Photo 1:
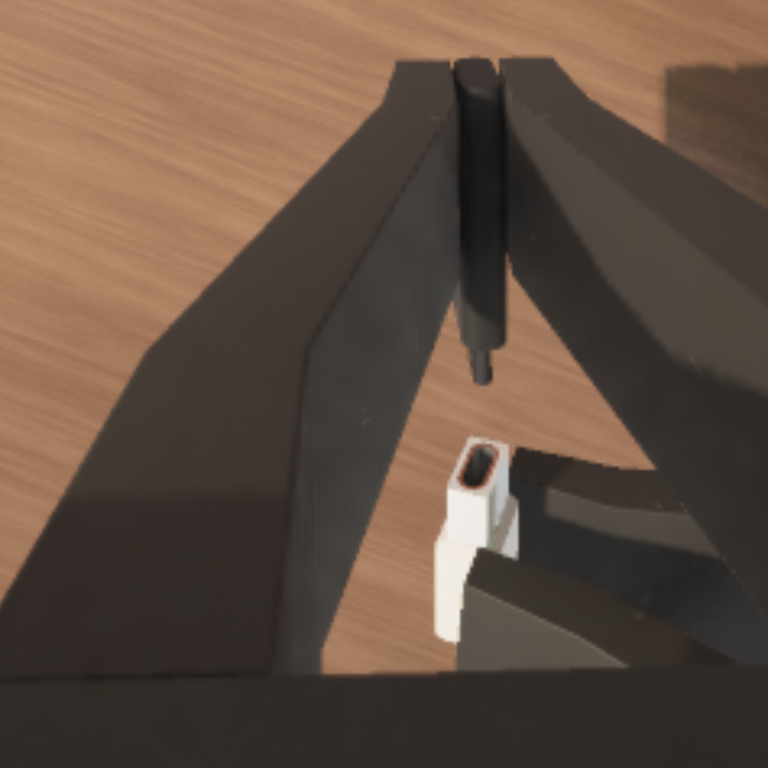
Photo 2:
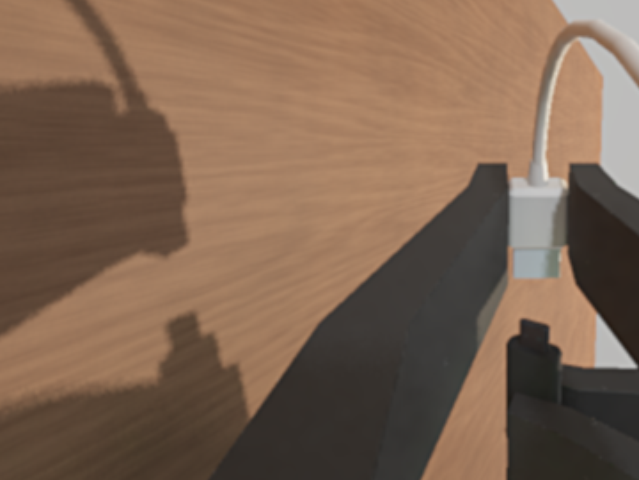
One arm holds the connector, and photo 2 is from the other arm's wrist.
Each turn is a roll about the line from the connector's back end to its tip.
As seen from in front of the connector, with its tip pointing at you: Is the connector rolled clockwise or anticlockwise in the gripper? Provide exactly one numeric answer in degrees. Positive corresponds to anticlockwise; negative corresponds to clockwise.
-2
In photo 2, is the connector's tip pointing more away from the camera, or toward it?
Toward
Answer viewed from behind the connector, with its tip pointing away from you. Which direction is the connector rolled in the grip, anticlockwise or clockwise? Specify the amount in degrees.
Anticlockwise, 2°
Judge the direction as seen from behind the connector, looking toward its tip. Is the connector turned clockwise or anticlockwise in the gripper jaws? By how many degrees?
Anticlockwise, 2°
